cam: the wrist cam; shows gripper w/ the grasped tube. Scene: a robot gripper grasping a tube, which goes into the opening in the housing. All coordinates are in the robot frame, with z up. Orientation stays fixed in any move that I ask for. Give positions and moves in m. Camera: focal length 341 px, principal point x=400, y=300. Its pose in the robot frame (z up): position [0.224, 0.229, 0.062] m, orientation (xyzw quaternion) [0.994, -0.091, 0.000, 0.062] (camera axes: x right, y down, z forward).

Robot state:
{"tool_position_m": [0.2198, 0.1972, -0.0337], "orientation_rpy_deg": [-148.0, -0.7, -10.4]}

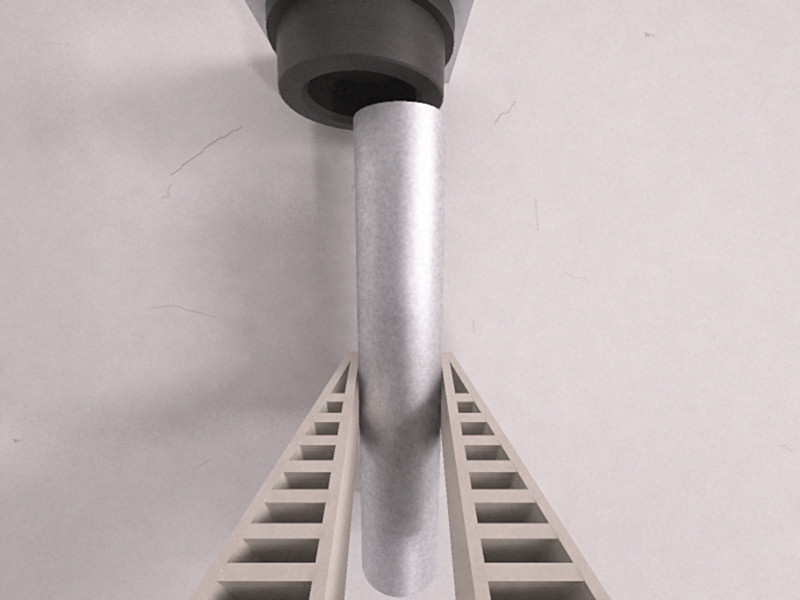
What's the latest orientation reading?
[-148.0, -0.7, -10.4]
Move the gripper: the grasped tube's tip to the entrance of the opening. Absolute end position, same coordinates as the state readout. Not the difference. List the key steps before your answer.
Now at [0.2198, 0.1972, -0.0337]
Move by [-0.0080, 0.0053, 0.0008]
x: 0.2198 - 0.0080 = 0.2118
y: 0.1972 + 0.0053 = 0.2025
z: -0.0337 + 0.0008 = -0.0329
Final answer: [0.2118, 0.2025, -0.0329]
